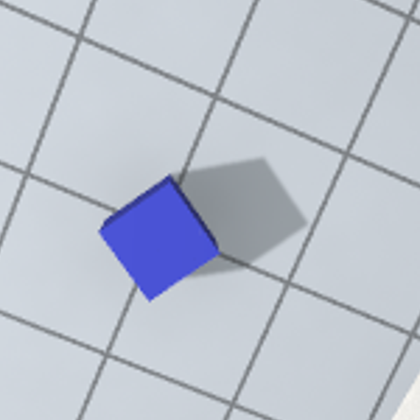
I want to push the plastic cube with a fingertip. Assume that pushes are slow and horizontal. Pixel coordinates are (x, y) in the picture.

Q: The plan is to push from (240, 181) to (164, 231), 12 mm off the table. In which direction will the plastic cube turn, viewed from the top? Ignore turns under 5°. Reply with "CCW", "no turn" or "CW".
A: no turn
